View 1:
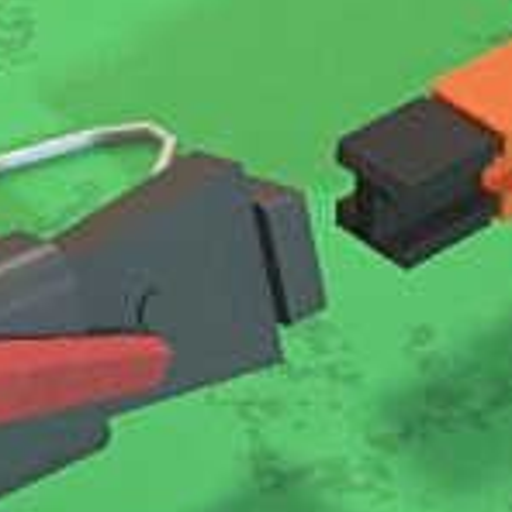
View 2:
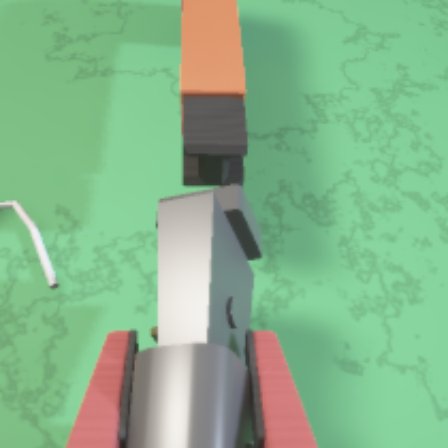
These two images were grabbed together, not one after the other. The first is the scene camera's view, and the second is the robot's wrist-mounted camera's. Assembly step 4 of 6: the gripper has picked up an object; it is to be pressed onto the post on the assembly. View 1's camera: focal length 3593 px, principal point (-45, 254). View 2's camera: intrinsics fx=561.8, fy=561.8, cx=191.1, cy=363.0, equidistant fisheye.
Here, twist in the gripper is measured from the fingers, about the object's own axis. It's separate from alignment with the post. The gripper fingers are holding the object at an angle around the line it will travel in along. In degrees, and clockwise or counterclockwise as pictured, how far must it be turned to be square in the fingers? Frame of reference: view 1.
20.1 degrees, clockwise
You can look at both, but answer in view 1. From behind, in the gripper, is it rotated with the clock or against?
against
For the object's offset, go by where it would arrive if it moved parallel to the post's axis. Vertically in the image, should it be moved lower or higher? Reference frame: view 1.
Lower
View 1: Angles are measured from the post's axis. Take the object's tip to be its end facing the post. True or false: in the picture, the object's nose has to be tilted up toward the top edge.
True
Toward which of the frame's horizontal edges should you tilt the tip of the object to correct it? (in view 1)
Toward the top edge
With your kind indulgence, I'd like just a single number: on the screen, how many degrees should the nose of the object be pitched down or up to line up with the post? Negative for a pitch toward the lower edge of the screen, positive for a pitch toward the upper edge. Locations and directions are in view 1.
+3.0°
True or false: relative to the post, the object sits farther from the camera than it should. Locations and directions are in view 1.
False
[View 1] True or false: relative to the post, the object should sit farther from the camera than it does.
True
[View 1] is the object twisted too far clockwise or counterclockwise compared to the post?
counterclockwise
